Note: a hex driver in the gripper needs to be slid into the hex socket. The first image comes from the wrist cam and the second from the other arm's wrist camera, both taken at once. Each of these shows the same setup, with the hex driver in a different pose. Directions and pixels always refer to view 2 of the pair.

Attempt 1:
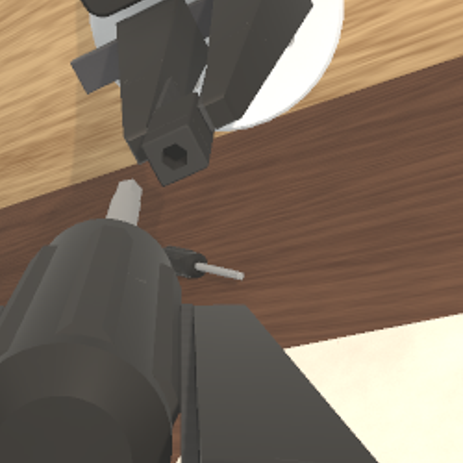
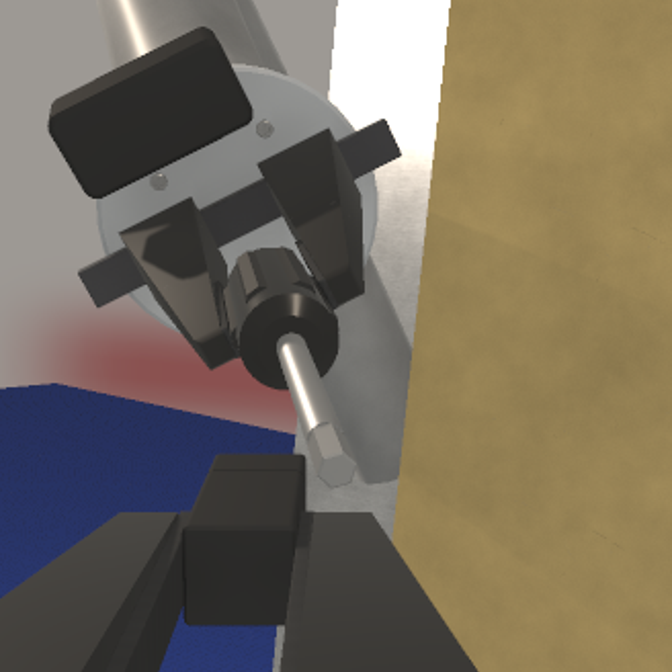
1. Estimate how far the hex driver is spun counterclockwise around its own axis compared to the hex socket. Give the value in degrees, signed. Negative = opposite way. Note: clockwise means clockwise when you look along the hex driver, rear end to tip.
-14
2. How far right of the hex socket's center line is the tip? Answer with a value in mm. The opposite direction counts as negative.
8.1
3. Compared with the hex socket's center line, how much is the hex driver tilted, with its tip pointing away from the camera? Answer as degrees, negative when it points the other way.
5
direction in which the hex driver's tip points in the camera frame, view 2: [0.15, 0.26, -0.95]

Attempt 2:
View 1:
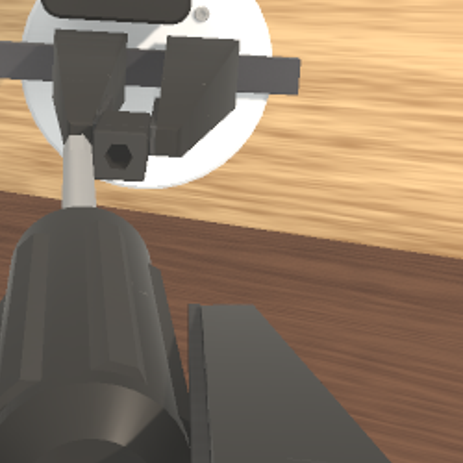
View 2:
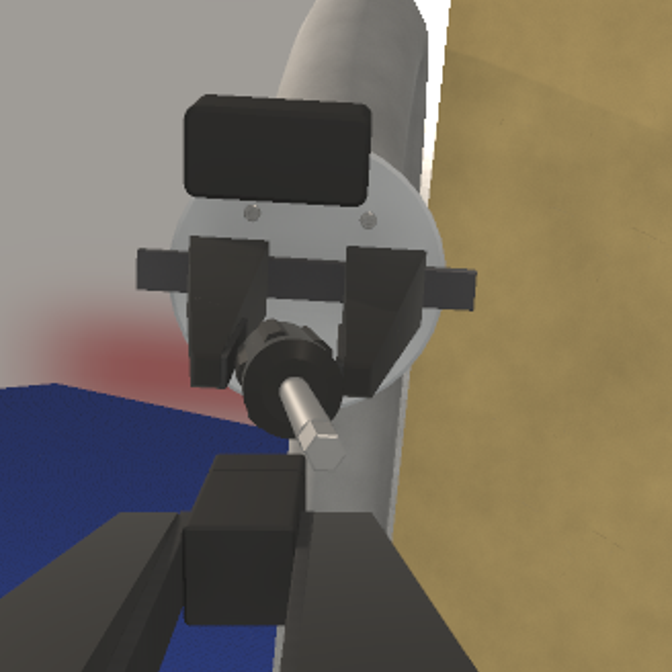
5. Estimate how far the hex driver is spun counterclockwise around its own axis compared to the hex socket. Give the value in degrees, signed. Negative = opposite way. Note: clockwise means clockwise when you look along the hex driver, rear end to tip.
6
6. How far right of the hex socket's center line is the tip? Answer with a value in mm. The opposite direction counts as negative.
6.3
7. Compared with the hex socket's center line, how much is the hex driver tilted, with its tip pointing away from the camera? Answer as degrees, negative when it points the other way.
-5
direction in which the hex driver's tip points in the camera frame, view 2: [0.11, 0.08, -0.99]
